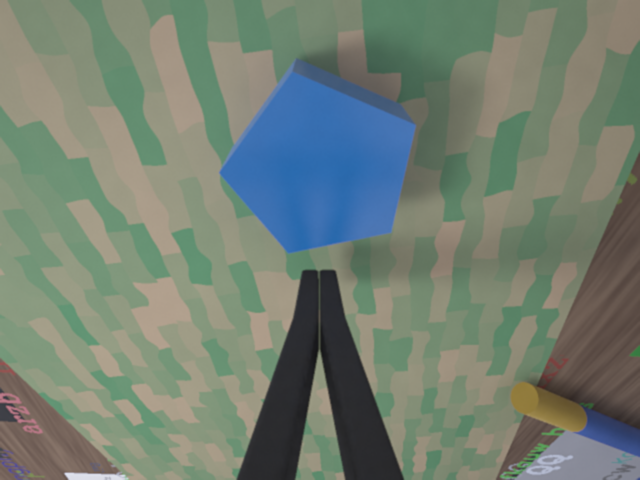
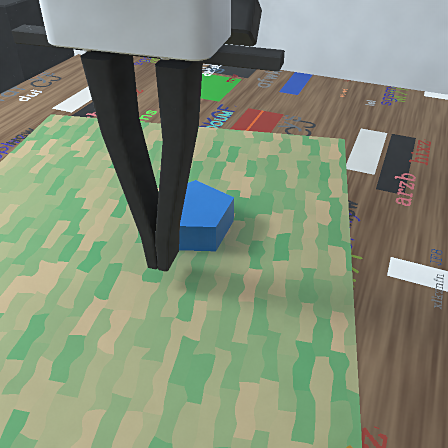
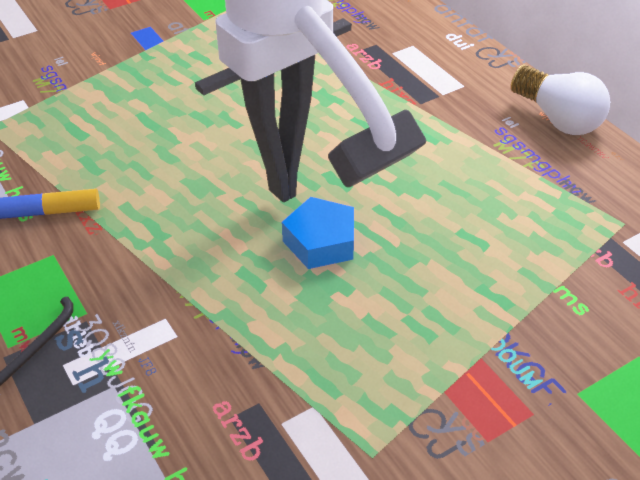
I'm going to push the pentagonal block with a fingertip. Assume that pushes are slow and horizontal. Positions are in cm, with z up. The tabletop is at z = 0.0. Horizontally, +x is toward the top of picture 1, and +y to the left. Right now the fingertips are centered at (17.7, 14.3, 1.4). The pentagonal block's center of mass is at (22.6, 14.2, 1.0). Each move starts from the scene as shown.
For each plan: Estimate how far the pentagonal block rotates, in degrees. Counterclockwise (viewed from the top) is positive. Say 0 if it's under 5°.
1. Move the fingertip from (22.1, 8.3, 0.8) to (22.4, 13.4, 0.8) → 0
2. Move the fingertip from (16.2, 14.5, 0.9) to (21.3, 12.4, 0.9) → 27
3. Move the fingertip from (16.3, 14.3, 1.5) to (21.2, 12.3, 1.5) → 27
